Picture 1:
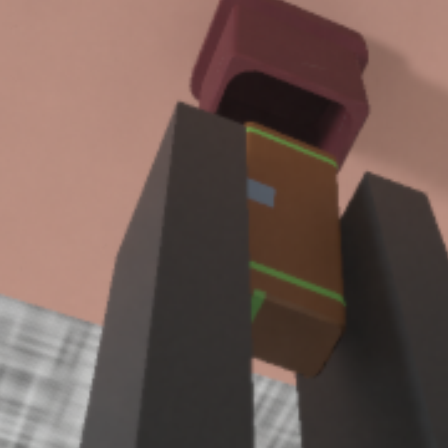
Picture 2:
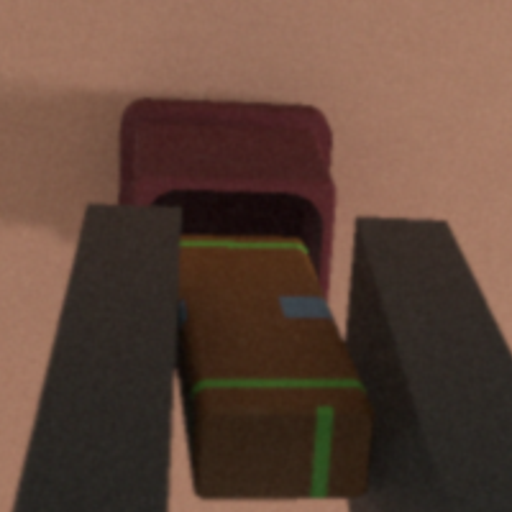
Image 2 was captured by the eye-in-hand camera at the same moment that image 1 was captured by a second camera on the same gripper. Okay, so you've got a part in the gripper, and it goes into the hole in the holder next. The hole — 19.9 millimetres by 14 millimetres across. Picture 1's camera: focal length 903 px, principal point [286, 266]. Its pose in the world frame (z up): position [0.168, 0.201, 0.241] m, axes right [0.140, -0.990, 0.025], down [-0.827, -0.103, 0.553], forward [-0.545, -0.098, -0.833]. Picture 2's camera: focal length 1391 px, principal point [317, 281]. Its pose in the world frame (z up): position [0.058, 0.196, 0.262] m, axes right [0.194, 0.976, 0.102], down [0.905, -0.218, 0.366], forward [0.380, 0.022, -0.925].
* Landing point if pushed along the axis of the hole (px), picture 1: [280, 134]
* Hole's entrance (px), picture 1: [281, 128]
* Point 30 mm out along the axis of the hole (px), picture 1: [286, 233]
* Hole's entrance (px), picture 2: [232, 250]
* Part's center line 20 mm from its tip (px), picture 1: [277, 233]
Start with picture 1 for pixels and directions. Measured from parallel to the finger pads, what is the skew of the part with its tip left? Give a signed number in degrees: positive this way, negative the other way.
-4
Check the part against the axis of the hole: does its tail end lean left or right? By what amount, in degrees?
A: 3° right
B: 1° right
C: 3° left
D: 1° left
C
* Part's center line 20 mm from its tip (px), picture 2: [256, 350]
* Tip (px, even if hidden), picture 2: [234, 272]
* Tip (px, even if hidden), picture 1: [281, 161]
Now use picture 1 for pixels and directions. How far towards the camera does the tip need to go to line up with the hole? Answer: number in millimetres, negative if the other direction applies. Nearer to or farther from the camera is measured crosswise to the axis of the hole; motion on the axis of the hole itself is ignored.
+1
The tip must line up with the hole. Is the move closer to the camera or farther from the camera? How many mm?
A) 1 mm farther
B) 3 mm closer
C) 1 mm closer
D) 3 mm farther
C
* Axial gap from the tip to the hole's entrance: 9 mm
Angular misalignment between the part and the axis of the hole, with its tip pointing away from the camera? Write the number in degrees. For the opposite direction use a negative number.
+1
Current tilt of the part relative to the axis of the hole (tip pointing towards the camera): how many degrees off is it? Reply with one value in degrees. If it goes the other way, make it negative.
-1
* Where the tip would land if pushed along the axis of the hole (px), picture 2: [230, 242]
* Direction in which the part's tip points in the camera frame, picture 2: [-0.15, -0.36, 0.92]
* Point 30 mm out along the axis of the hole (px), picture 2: [248, 364]
